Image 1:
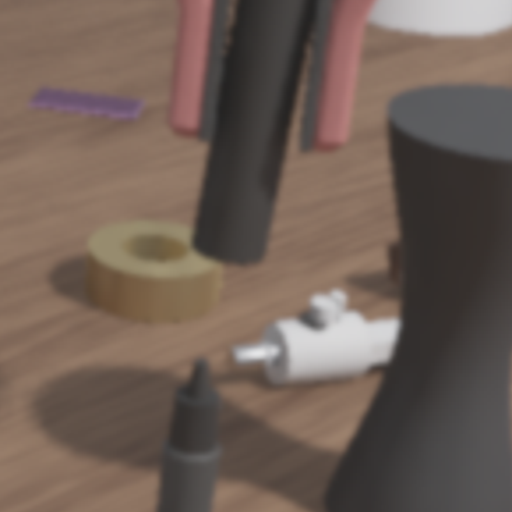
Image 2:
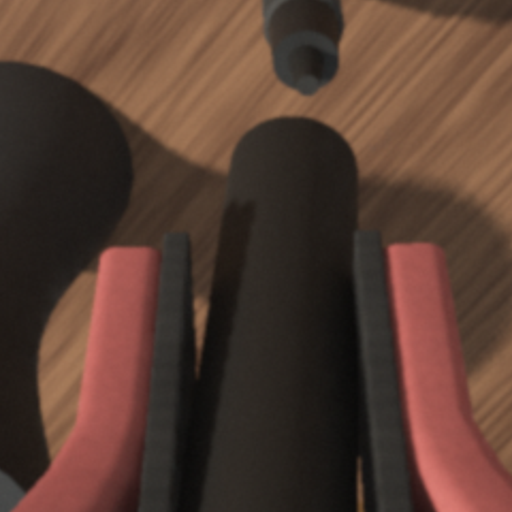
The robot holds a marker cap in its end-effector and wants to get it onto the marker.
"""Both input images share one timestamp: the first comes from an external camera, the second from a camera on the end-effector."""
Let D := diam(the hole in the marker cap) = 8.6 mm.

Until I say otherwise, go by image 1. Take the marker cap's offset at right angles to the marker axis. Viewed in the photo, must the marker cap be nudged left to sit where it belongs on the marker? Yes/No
Yes

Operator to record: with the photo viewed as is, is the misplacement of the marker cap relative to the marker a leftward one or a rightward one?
Rightward

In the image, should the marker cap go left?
Yes

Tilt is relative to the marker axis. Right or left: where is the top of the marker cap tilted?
right

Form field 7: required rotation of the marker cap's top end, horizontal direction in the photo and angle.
Left, 4°

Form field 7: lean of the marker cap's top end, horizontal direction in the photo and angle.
Right, 4°

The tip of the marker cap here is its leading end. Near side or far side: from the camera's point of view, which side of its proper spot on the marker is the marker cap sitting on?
Near side

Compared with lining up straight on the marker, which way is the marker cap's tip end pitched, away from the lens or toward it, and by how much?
Toward the lens, 4°
